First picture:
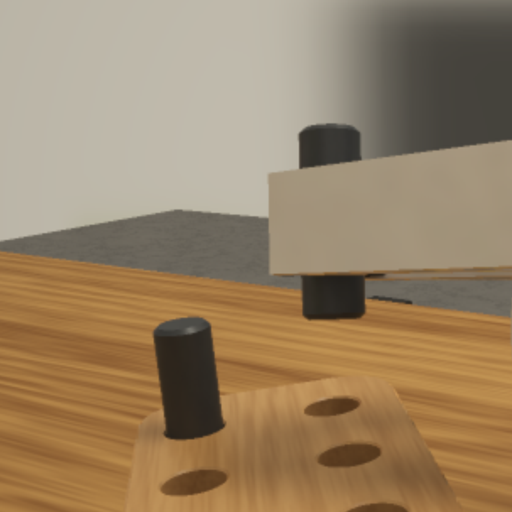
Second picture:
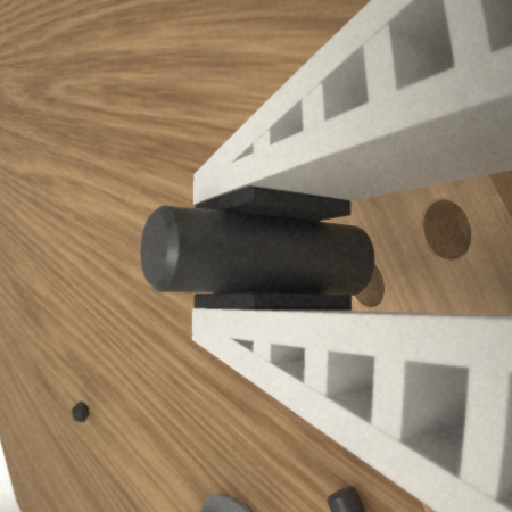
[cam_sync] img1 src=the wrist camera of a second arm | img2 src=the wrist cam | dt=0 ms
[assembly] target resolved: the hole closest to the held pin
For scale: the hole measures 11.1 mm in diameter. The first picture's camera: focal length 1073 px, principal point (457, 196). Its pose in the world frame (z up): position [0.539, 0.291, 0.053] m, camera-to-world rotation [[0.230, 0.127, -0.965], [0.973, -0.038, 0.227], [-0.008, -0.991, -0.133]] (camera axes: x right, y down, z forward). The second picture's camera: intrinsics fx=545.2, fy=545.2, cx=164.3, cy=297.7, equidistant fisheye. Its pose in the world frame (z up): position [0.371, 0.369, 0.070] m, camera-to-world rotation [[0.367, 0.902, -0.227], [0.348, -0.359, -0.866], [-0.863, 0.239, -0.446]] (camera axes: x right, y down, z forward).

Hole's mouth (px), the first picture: (349, 453)
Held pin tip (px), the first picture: (334, 319)
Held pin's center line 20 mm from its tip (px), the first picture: (331, 203)
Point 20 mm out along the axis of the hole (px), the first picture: (336, 343)
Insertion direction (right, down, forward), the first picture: [0.09, 0.98, 0.15]
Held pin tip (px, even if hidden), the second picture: (354, 261)
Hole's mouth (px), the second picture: (445, 230)
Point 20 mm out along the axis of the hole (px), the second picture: (373, 254)
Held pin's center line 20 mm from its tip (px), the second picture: (245, 253)
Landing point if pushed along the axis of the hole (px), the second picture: (445, 230)
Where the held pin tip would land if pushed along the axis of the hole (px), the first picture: (349, 453)
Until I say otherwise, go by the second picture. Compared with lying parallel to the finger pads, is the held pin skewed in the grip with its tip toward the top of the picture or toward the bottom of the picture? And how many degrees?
0 degrees
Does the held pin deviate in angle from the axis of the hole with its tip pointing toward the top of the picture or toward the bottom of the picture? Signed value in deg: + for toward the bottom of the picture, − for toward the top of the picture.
+16
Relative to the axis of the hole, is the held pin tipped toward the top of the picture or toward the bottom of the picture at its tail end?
Up
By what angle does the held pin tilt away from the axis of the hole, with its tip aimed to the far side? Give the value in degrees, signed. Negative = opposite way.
+3
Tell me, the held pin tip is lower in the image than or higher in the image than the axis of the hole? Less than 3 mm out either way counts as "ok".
ok
